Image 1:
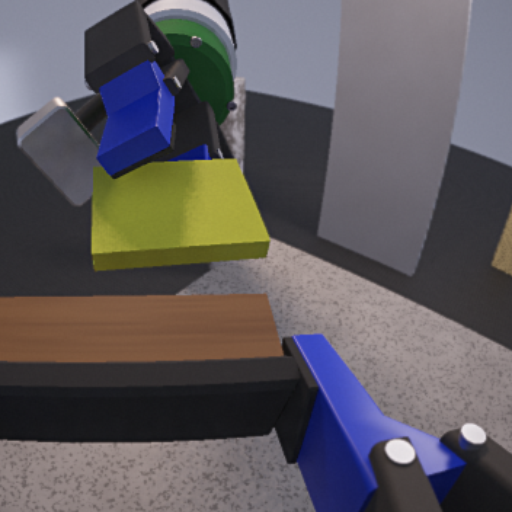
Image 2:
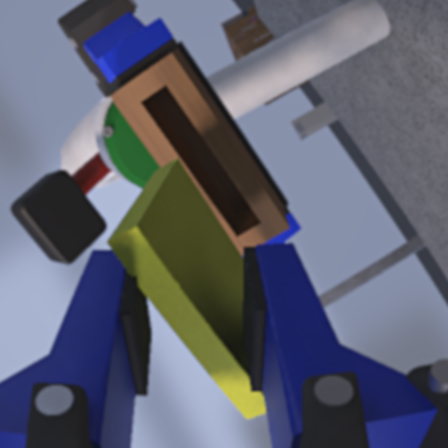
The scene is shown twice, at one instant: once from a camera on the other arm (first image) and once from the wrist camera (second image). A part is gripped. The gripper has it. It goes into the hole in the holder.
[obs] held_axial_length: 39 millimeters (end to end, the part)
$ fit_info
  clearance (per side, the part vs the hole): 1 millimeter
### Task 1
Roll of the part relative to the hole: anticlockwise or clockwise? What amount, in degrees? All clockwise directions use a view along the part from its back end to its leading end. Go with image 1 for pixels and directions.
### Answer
clockwise, 1.9°

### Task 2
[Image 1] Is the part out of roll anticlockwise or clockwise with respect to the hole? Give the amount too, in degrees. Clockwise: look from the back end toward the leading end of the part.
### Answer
clockwise, 1.9°

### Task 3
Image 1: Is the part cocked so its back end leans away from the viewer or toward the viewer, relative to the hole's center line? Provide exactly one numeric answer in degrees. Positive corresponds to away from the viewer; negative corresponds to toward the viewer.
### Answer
-3.2

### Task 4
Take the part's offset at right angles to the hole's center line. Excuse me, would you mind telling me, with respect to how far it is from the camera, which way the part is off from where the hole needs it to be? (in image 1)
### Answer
Too near the camera

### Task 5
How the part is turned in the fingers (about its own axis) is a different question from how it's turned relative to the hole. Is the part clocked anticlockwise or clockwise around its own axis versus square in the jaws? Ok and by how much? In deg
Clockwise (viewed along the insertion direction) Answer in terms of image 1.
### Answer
anticlockwise, 30.3°

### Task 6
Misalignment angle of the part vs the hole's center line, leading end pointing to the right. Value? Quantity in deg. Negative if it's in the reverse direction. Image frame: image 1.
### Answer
+3.2
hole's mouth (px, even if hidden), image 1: x=129, y=326
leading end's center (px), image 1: x=183, y=256
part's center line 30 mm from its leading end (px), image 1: x=169, y=185
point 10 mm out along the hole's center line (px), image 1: x=130, y=293
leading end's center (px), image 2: x=217, y=240
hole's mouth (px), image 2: x=203, y=164
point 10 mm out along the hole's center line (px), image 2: x=201, y=177
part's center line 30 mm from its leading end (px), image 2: x=203, y=309
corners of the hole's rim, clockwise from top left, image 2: x=140, y=102, x=165, y=84, x=261, y=222, x=237, y=237
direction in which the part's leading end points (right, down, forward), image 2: [0.06, -0.31, 0.95]
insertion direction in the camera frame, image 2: [-0.01, -0.33, 0.94]
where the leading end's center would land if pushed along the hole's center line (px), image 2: x=218, y=209
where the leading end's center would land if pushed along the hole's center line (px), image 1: x=190, y=314
